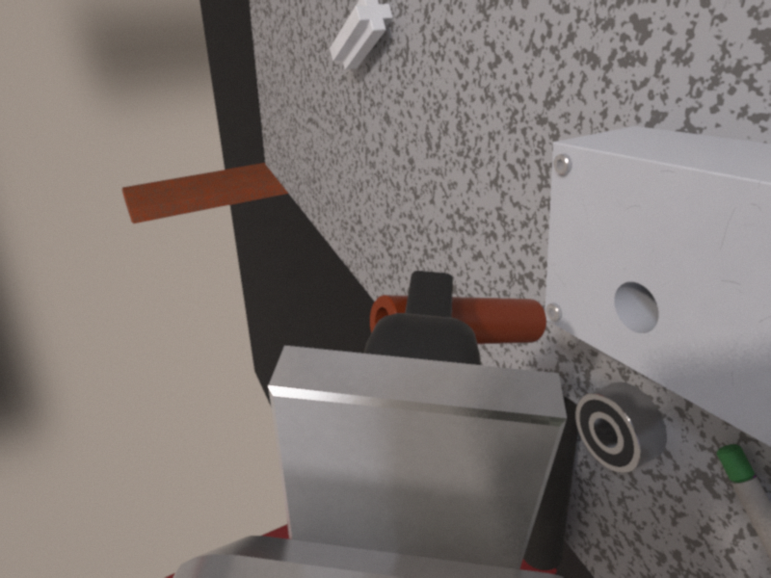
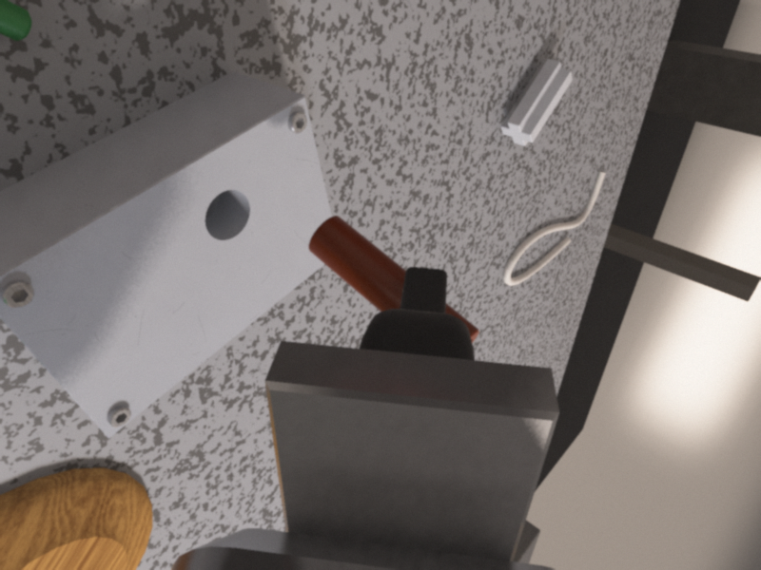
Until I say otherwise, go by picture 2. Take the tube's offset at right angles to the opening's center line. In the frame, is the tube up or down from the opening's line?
It's up from the line in the frame.
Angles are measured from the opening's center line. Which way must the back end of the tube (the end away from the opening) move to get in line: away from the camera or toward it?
Toward it
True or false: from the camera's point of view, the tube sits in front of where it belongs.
False
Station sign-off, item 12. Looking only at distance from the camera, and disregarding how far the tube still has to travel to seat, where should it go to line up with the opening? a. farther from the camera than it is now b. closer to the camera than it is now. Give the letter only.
b
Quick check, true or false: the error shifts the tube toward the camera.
False
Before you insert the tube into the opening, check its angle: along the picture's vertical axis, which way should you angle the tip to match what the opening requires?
Down
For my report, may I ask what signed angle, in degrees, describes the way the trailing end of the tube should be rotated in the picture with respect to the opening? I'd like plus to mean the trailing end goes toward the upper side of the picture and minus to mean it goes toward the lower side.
+11°
